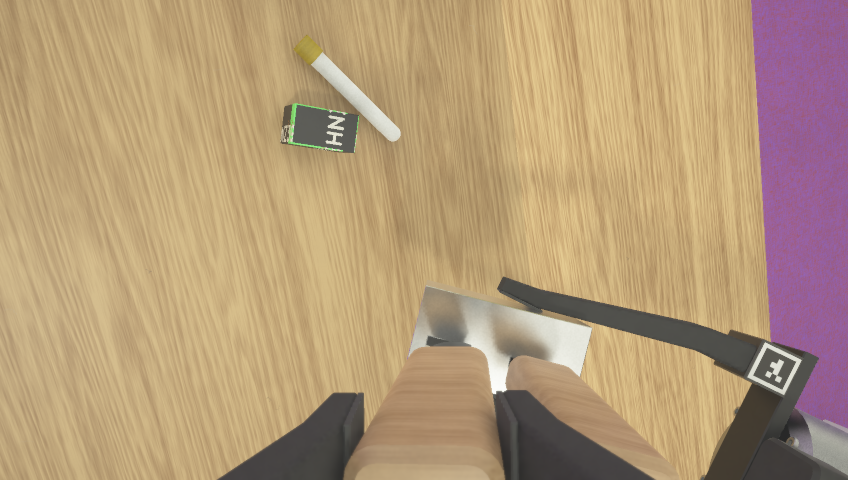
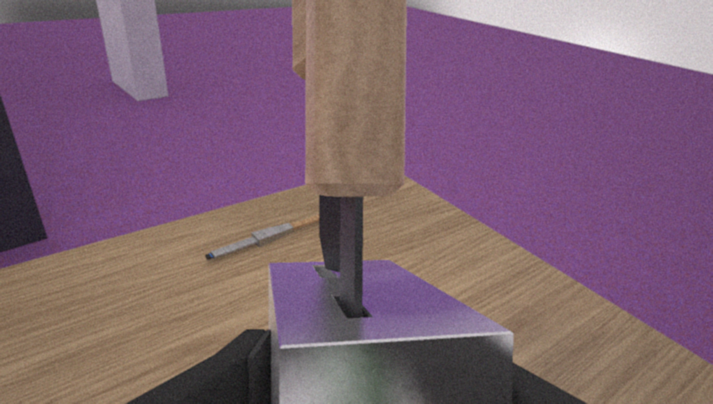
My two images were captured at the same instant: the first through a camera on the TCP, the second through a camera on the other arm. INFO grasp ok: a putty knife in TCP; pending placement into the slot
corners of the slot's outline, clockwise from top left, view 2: [313, 265], [327, 265], [337, 277], [321, 277]

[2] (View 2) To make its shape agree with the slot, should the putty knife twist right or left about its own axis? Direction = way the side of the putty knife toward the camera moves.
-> left

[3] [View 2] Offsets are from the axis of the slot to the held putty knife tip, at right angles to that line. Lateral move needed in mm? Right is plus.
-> -2 mm

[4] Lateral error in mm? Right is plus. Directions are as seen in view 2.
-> 2 mm

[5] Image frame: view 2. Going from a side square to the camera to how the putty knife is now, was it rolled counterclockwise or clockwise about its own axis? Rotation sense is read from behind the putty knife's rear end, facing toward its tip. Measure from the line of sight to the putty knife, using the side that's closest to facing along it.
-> counterclockwise
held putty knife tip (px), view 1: [453, 343]
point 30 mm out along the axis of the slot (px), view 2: [325, 148]
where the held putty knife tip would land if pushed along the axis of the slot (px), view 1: [453, 342]
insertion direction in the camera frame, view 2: [-0.01, 1.00, 0.04]
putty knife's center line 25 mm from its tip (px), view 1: [450, 355]
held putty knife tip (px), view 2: [332, 270]
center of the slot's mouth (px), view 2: [324, 270]

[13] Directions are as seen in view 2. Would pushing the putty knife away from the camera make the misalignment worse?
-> No

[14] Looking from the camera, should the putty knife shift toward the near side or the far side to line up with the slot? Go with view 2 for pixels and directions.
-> Far side
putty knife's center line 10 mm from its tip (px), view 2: [332, 229]
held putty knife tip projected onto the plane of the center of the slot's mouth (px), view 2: [332, 272]

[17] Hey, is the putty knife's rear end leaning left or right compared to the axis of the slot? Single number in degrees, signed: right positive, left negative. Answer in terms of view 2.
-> -1

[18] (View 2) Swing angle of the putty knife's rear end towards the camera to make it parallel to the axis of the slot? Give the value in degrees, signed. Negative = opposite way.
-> 3

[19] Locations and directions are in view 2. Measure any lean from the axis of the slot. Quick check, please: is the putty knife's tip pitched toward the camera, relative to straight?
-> Yes
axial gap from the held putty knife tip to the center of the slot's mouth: 0 mm
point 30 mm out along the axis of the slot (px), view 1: [448, 362]
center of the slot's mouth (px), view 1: [447, 346]

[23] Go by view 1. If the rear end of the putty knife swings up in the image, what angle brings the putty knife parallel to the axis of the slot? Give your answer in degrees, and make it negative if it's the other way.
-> -1
